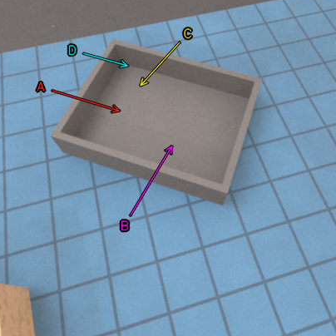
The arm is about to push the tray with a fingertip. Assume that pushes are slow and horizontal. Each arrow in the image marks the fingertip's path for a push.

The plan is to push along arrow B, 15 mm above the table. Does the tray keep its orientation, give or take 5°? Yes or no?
No
